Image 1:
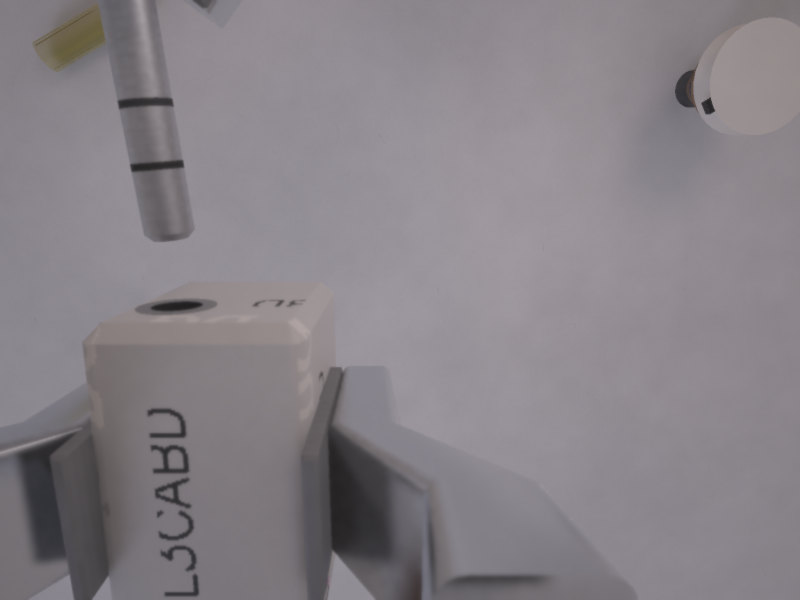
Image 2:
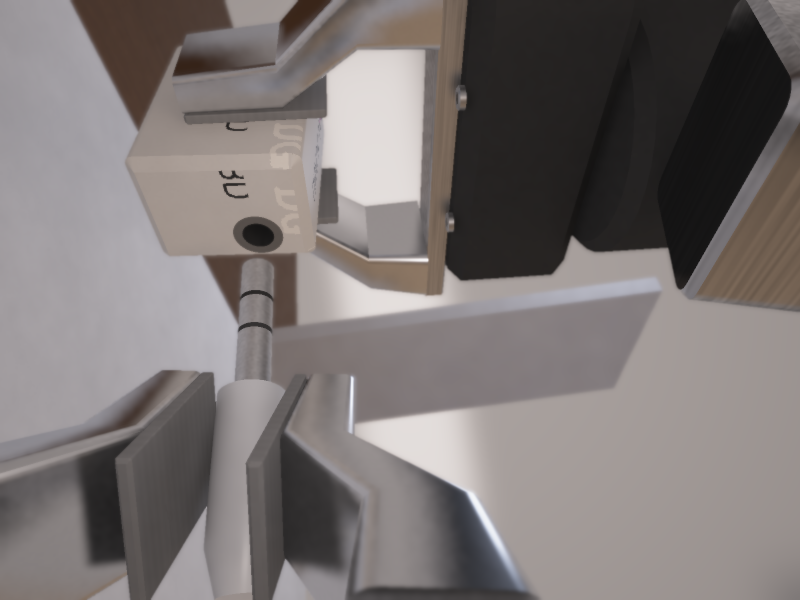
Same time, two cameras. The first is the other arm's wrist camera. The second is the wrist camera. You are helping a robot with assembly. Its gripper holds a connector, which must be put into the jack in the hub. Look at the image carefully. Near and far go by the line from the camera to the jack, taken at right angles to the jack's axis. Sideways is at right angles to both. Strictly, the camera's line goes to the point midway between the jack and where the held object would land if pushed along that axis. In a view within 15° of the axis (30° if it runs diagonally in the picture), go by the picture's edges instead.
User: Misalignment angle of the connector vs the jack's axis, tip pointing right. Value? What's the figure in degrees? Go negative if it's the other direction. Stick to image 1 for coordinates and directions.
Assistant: 6

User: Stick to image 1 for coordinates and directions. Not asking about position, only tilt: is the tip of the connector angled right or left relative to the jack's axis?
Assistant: right

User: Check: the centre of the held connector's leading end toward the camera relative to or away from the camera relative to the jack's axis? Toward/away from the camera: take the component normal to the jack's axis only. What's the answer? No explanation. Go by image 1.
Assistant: toward

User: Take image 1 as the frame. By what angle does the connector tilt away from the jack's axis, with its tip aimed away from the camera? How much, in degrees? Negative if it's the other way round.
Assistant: 2

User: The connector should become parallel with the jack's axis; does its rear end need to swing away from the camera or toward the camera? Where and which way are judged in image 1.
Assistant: away

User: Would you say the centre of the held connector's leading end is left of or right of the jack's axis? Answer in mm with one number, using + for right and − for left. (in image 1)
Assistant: -0.1
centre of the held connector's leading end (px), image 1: (171, 239)
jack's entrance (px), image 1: (177, 306)
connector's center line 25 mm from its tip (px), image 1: (133, 34)
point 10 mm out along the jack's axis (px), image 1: (171, 233)
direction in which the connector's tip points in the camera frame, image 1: [0.08, 0.96, 0.27]
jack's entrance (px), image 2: (258, 235)
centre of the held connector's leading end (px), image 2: (258, 264)
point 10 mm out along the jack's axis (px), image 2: (252, 268)
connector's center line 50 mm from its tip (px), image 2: (246, 512)
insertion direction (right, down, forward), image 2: [-0.04, -0.76, 0.65]
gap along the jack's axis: 9.4 mm
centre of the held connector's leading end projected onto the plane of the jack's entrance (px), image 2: (263, 233)
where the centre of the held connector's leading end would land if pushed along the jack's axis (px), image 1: (176, 308)

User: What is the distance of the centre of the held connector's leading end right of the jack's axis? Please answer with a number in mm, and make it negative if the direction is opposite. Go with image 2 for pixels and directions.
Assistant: 1.0

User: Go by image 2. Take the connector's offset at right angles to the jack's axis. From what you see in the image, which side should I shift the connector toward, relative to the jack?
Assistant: The left
